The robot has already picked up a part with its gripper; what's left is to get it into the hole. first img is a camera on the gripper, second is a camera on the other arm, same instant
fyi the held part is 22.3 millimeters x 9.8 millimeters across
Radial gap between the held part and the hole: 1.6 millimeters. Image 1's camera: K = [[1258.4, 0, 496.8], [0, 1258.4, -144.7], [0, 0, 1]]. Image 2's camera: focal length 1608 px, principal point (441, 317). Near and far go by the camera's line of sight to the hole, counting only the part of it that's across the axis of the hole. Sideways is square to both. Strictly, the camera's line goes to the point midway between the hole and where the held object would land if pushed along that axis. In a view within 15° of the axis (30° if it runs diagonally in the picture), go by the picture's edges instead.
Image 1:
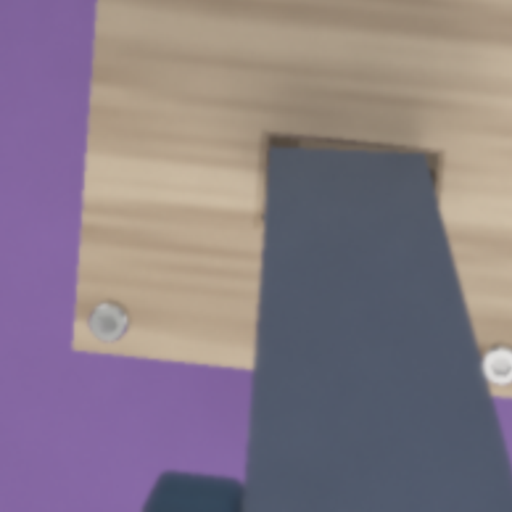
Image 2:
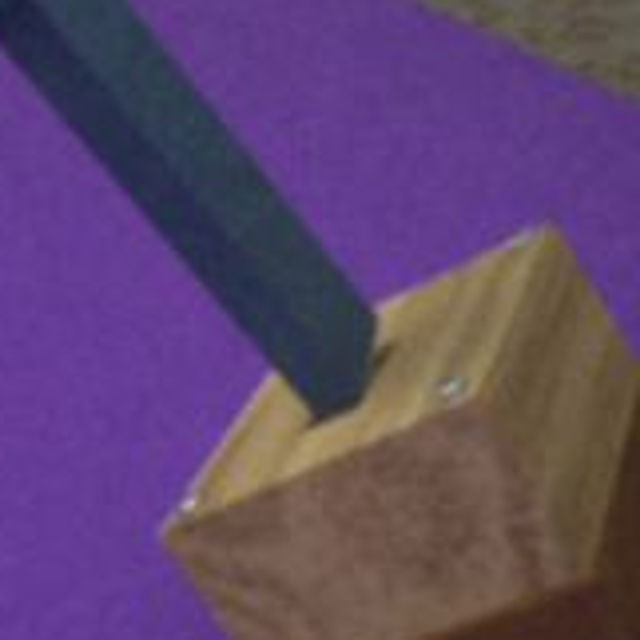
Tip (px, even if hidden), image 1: (344, 180)
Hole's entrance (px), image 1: (348, 189)
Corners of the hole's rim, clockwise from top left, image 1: (267, 137), (438, 155), (430, 240), (260, 222)
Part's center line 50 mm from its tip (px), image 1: (360, 350)
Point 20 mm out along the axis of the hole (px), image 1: (326, 241)
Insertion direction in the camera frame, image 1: [0.03, -0.09, 1.00]
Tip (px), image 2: (351, 370)
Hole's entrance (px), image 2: (347, 385)
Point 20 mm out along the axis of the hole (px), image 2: (286, 292)
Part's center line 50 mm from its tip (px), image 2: (174, 154)
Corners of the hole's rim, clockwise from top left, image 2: (338, 366), (395, 339), (357, 406), (296, 434)
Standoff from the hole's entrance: 2 mm
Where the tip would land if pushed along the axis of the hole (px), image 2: (357, 380)
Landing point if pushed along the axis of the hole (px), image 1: (347, 175)
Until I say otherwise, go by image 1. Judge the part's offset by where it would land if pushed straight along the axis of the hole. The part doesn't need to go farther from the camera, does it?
Yes, it does.
